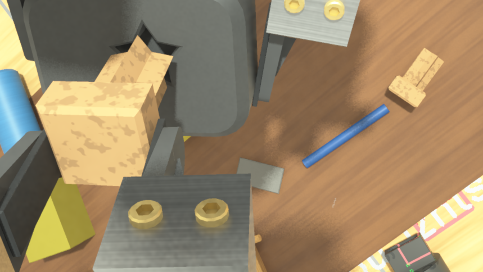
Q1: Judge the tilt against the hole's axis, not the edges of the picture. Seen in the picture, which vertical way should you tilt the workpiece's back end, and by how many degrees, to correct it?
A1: Up, 8.3°
